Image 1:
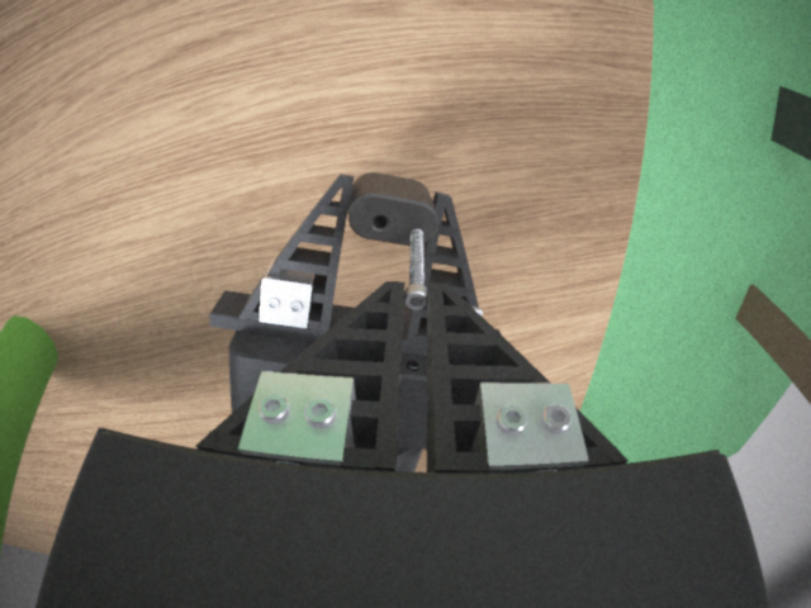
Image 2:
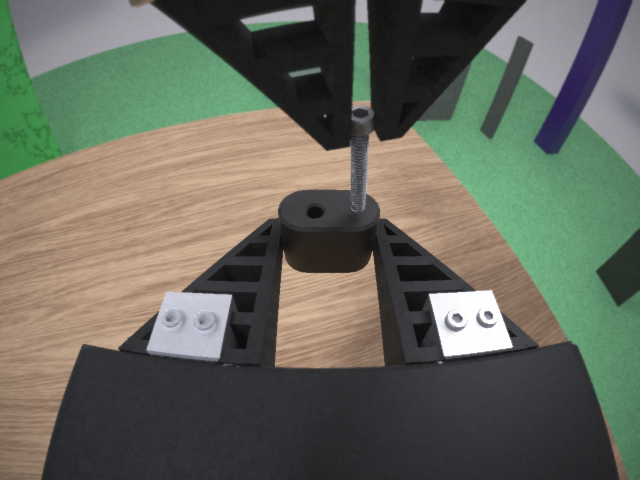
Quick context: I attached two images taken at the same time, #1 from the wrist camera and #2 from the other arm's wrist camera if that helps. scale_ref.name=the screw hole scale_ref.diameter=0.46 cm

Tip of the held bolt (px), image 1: [417, 234]
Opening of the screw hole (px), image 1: [380, 223]
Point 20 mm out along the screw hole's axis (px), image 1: [381, 254]
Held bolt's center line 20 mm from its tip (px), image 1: [416, 273]
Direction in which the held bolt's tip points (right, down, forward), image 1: [0.03, -0.67, 0.74]
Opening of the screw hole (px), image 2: [314, 210]
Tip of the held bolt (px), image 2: [357, 207]
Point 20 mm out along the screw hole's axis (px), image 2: [313, 152]
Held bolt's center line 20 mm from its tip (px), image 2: [359, 154]
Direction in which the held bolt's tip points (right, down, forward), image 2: [0.08, 0.50, 0.86]
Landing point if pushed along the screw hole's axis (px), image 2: [357, 212]
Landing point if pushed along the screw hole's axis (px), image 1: [416, 231]
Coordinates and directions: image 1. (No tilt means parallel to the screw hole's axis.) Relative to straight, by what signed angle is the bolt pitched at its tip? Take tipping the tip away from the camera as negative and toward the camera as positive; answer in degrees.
+5°
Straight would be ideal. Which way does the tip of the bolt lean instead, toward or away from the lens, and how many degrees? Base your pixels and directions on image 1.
Toward the lens, 5°
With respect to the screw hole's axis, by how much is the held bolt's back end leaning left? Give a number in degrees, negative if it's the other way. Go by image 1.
7
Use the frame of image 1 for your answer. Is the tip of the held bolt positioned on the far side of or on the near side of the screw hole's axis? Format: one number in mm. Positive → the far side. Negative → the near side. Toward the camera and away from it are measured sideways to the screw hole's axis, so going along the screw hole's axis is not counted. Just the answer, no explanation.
4.5
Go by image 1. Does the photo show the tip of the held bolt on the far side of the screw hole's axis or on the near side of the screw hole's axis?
Far side
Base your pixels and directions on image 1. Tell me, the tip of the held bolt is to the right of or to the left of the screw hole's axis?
Right
